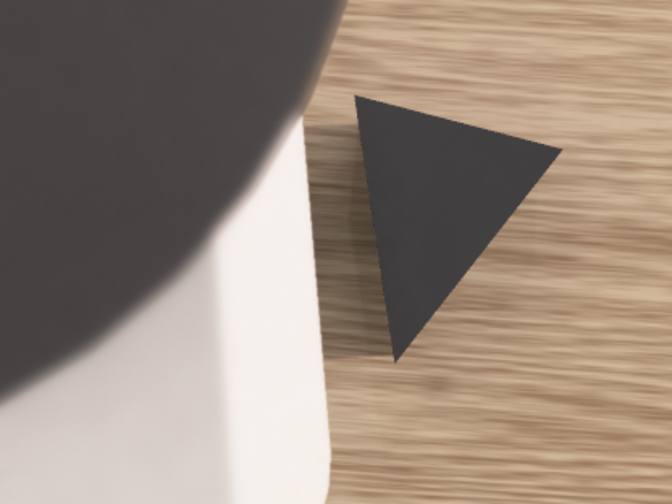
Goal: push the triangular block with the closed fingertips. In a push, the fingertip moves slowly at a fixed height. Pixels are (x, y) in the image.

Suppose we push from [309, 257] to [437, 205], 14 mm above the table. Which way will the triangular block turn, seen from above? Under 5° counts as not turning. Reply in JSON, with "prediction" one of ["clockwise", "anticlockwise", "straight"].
{"prediction": "straight"}
